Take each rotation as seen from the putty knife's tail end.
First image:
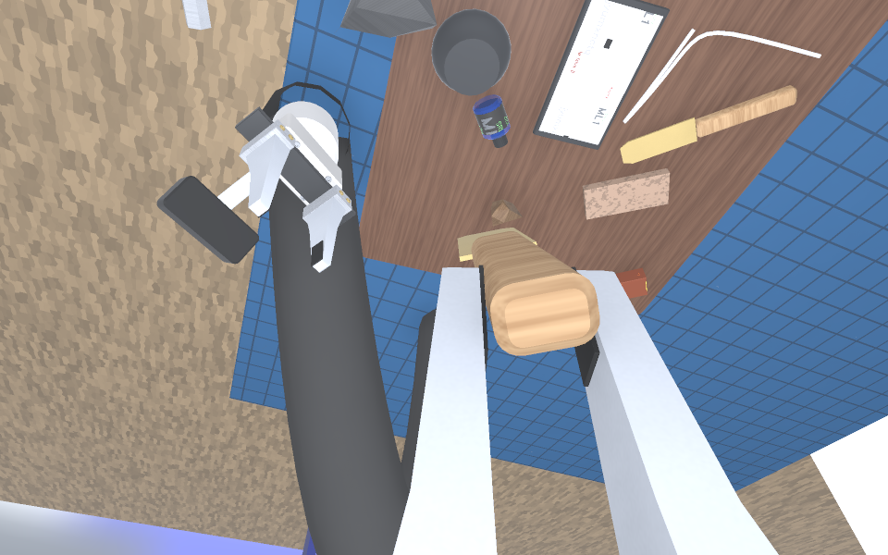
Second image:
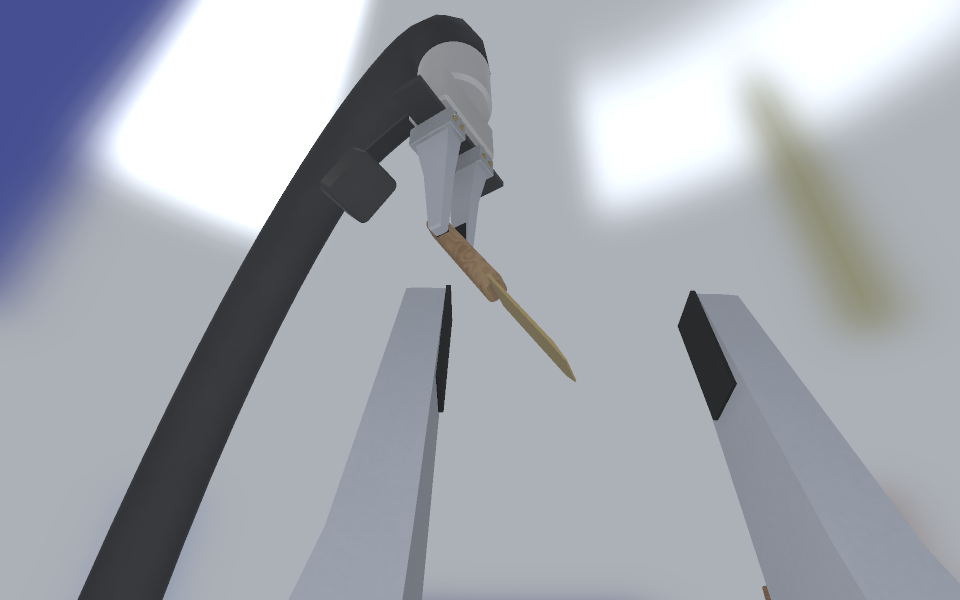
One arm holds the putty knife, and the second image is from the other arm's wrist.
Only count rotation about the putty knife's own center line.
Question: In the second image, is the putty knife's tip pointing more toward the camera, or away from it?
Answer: Toward
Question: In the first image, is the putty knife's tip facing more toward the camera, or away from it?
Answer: Away
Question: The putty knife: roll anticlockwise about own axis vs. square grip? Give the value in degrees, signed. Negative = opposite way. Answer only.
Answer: 12
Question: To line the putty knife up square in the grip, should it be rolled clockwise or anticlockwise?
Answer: Clockwise
